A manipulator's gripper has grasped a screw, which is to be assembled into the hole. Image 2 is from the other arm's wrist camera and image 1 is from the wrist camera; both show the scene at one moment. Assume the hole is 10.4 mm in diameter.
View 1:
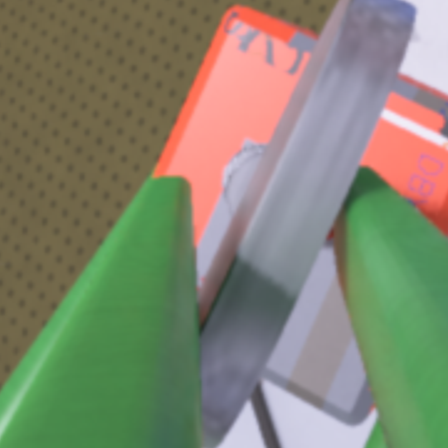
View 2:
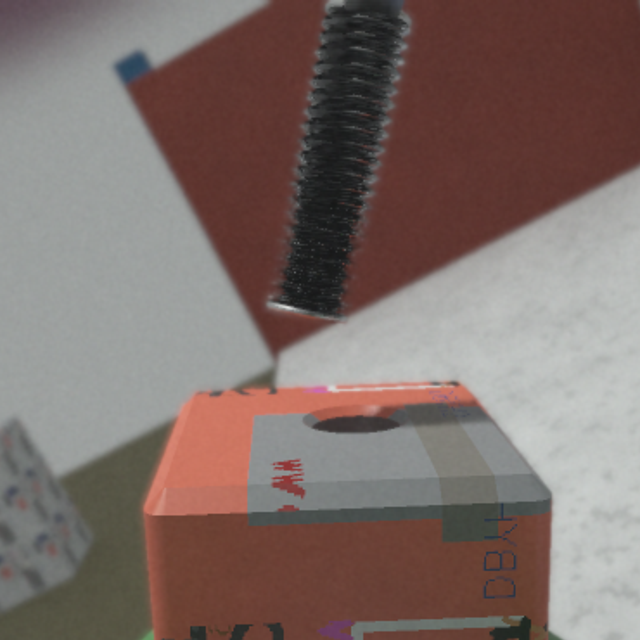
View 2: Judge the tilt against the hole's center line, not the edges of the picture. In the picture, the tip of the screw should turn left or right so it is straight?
right
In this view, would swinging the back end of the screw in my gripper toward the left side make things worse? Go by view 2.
No
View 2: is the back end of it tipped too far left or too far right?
right
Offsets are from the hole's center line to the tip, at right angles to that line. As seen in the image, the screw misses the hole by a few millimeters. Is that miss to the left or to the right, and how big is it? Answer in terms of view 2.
To the left, 5.3 mm
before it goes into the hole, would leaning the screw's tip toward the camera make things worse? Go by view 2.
yes
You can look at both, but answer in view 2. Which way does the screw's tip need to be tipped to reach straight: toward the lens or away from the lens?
Away from the lens, by 7°.
